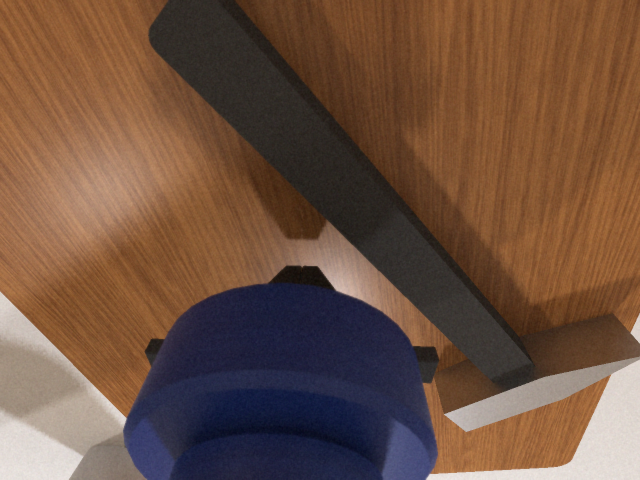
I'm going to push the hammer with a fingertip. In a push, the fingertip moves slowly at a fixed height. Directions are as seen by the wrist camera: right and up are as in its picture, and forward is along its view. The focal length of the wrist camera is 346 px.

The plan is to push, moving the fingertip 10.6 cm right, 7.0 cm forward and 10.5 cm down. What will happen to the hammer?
It slides, and turns counterclockwise by about 50° (seen from above).

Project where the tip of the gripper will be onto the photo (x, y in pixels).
(473, 422)
